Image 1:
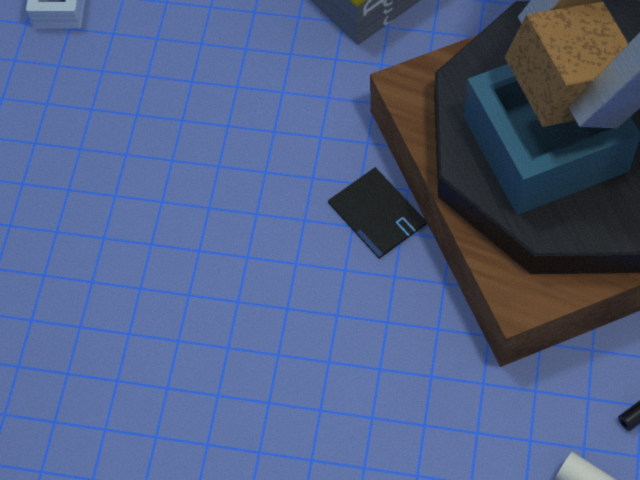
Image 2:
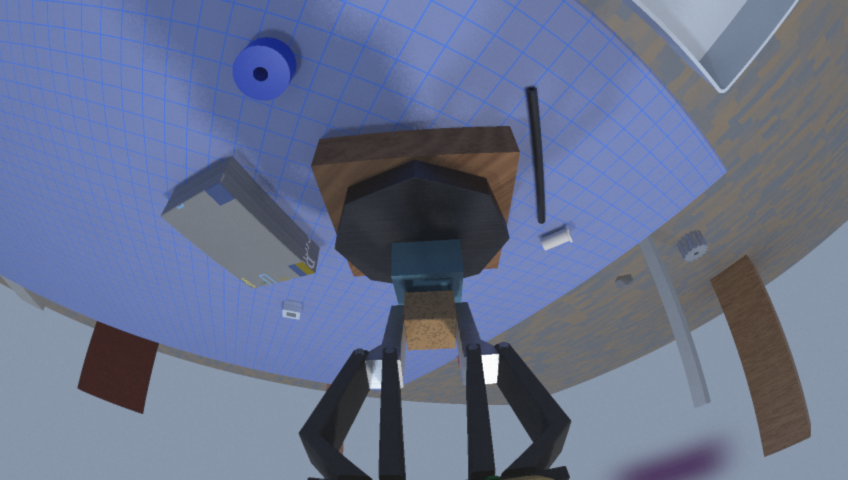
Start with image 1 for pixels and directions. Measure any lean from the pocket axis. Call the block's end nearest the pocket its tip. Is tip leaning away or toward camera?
toward

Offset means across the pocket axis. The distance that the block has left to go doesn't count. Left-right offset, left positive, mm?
-1.1 mm

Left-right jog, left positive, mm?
1.1 mm

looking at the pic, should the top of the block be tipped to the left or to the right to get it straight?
left

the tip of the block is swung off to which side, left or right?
left

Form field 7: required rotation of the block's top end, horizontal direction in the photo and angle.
Left, 13°

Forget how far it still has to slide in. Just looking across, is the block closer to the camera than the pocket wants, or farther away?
farther away

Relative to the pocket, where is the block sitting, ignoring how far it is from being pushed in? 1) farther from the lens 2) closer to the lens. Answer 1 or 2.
1

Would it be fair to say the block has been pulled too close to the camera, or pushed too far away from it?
pushed
